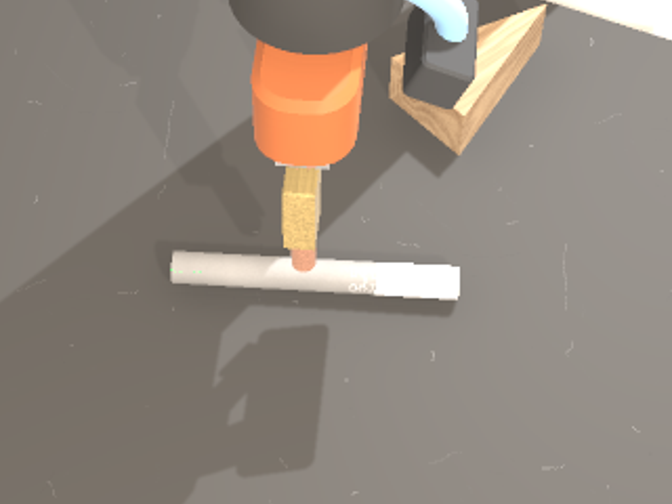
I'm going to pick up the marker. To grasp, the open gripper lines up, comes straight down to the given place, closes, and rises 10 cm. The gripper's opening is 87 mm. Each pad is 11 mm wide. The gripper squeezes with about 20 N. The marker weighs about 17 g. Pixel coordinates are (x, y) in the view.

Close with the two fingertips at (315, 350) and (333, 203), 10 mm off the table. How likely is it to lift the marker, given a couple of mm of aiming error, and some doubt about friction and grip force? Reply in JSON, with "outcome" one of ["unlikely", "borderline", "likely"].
{"outcome": "borderline"}
